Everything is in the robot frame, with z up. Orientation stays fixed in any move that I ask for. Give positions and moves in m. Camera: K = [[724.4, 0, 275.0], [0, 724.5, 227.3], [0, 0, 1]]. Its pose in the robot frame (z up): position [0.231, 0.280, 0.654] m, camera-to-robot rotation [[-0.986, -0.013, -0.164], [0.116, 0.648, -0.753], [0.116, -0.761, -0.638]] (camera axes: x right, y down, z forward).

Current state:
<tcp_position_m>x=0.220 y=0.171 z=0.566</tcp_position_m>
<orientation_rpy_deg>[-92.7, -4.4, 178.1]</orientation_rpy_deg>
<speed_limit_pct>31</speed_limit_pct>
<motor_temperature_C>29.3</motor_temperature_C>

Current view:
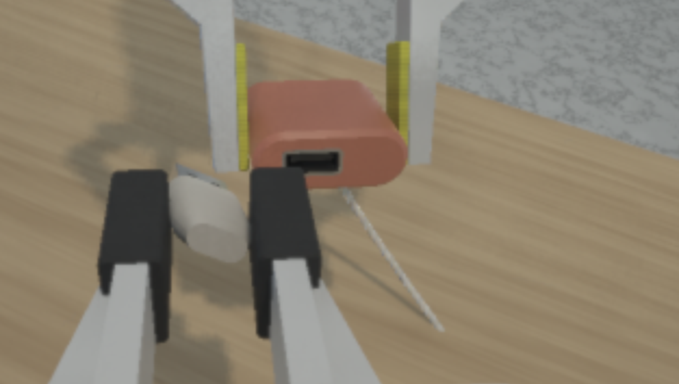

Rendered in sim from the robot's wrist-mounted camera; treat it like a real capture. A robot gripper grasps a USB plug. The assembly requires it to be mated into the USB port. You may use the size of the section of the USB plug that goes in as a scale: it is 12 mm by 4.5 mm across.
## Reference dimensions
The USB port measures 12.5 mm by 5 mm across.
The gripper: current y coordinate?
0.171
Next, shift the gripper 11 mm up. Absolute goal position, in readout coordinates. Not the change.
x=0.220 y=0.171 z=0.577
